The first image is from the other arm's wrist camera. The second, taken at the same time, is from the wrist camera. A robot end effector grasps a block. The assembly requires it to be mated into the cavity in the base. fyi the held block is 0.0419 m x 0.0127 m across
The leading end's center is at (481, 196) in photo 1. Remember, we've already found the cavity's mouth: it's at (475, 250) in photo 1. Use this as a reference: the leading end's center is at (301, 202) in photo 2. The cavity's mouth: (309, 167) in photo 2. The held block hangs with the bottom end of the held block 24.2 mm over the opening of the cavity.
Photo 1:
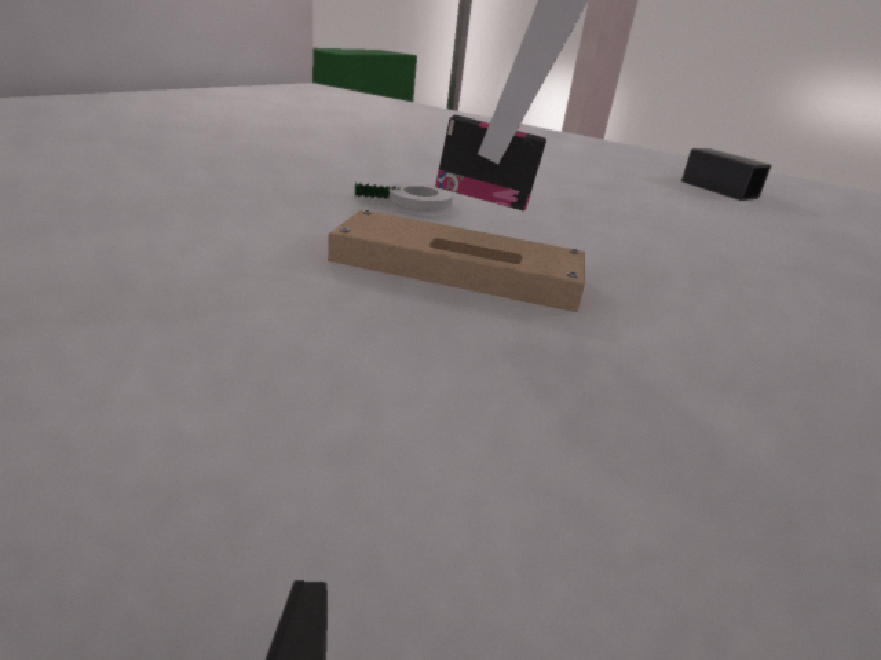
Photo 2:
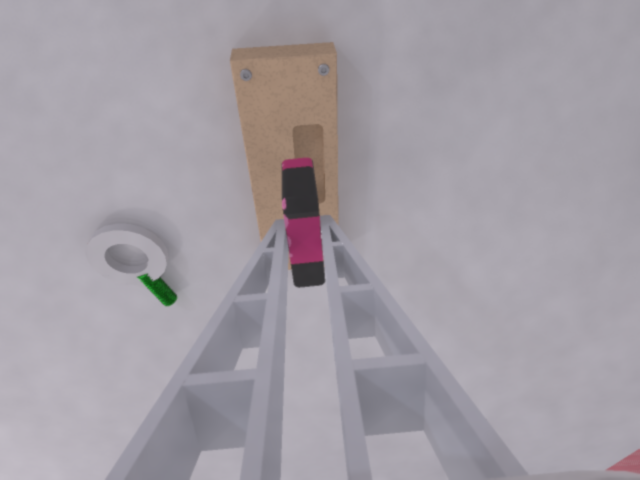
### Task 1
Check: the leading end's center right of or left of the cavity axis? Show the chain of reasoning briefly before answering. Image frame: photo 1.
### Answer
Leading end at (481, 196), cavity at (475, 250)
Gap along the axis ≈ 24.2 mm
Pushed straight in, it lands at (473, 246)
Its miss has a component of 2.9 px left
Scale that way ≈ 2.15 px/mm
Offset = 2.9 / 2.15 = 1.3 mm
=> left
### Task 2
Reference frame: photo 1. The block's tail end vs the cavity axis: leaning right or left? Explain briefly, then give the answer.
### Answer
Leading end at (481, 196)
10 mm back along its center line: (486, 174)
If it were straight, that would be at (484, 173)
The difference has a component of 2.2 px right
At about 2.27 px/mm, that's 2.2 / 2.27 = 1.0 mm
Its tail end leans asin(1.0 / 10) = 6° that way, so its leading end points left
=> right
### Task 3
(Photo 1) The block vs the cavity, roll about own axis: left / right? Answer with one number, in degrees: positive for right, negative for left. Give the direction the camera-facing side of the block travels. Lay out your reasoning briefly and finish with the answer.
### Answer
Across its leading end, its midline runs from (437, 184) to (525, 208)
Matched to the cavity, that would run from (437, 183) to (525, 208)
So it's rolled about 2° right
=> 2
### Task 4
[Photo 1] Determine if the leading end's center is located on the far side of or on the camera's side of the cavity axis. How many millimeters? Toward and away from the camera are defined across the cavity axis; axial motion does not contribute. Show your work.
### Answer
Photo 1: leading end at (481, 196), cavity at (475, 250)
Photo 2: leading end at (301, 202), cavity at (309, 167)
Let g be the gap along the axis, d the offset away from photo 1's camera, and s the offset to the right in photo 1
s ≈ -1.3 mm
In photo 1 it looks 24.6 mm out along the axis: 0.94 g + 0.35 d = 24.6
In photo 2 it looks -5.4 mm across the axis (right is positive): -1.0 d - 0.07 s = -5.4
Solving: g = 24.1 mm, d = 5.5 mm
=> far side, 5.5 mm
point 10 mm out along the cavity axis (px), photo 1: (478, 230)
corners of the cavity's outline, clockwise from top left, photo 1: (434, 237), (523, 254), (519, 264), (427, 246)
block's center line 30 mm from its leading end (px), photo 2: (305, 245)
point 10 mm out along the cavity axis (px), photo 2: (311, 179)
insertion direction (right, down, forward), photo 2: [-0.09, -0.66, 0.74]
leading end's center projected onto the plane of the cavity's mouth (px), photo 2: (298, 171)
